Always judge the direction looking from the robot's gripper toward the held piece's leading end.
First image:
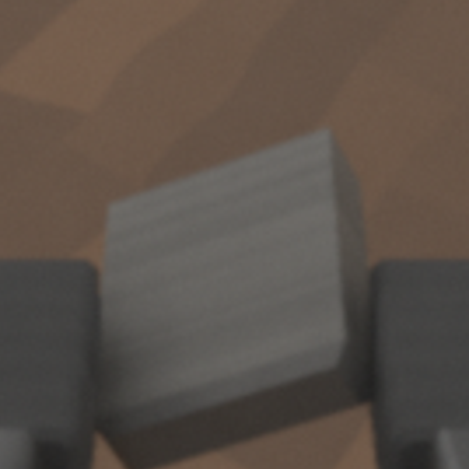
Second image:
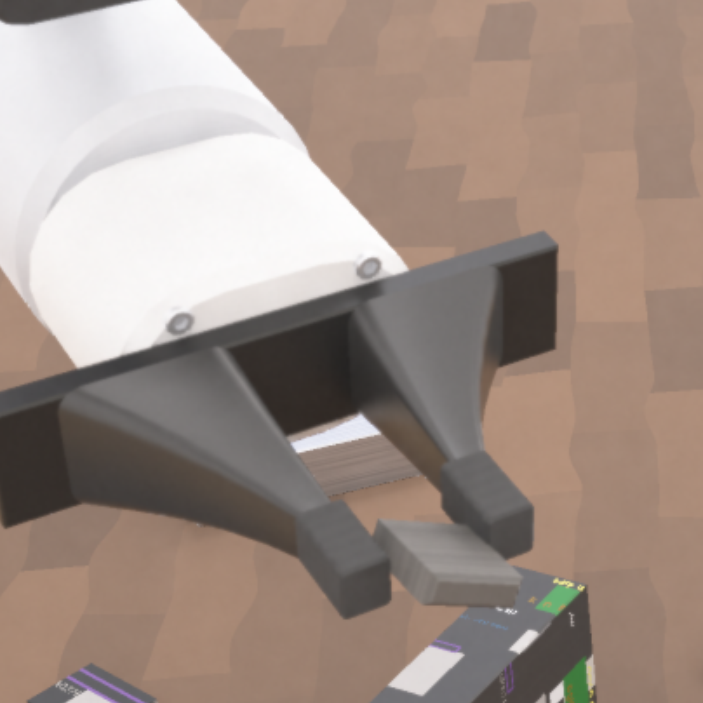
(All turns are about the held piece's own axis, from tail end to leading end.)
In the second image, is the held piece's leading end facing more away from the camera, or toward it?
Toward

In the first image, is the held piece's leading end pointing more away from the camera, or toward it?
Away

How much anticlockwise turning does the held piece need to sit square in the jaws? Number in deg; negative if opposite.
-24.7
